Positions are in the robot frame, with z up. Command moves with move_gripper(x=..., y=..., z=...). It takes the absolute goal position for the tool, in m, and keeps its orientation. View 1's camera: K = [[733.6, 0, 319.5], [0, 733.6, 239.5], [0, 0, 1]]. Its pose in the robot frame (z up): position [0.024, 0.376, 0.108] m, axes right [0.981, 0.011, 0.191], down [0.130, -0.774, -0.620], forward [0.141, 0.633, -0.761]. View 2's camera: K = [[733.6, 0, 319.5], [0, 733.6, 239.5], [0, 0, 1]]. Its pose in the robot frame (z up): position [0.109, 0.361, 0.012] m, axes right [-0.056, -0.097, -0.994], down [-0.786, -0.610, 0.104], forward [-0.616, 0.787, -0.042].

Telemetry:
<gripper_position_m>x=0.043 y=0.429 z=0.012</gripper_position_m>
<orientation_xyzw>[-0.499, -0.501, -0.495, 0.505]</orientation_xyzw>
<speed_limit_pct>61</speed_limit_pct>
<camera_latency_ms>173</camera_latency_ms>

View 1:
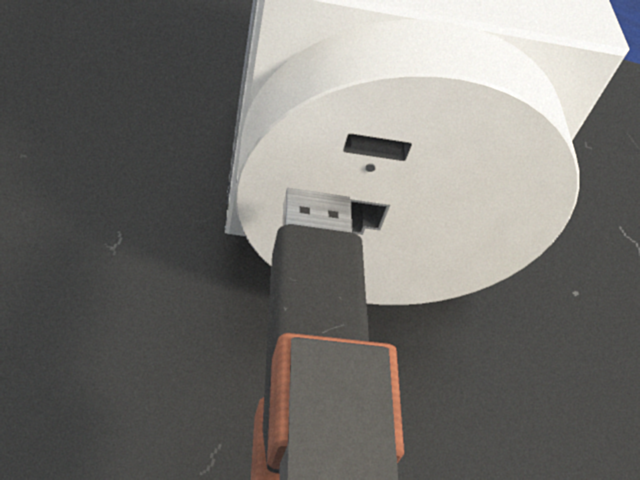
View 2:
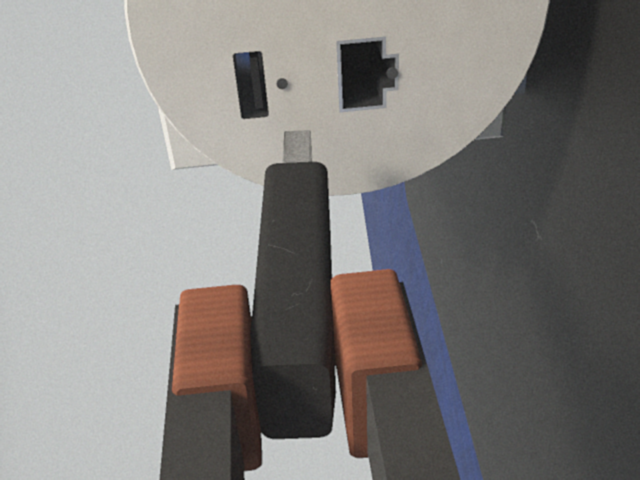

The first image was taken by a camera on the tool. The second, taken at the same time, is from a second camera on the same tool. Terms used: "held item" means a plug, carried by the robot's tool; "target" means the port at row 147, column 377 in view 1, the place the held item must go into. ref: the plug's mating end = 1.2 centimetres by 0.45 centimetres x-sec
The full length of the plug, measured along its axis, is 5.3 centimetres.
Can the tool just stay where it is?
move_gripper(x=0.043, y=0.429, z=0.012)
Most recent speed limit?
61%
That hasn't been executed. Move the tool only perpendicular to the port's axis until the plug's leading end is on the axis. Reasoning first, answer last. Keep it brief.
Now at x=0.043 y=0.429 z=0.012
Move by x=0.010 y=0.000 z=0.007
x: 0.043 + 0.010 = 0.053
y: 0.429 + 0.000 = 0.429
z: 0.012 + 0.007 = 0.019
=> move_gripper(x=0.053, y=0.429, z=0.019)
